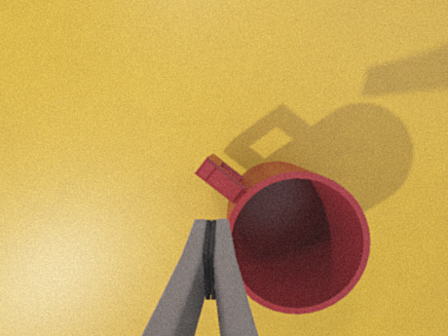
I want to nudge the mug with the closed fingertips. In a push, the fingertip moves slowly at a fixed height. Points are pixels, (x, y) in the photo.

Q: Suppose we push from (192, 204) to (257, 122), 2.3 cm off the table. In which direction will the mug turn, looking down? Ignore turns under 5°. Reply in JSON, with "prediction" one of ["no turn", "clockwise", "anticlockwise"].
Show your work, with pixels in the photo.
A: In the photo, it goes mostly up.
The center of mass is at (275, 215). Projected to the push's height, it's at (272, 210).
The push's line passes left of the center of mass.
Pushing up, left of the center of mass, turns it clockwise.
Answer: {"prediction": "clockwise"}
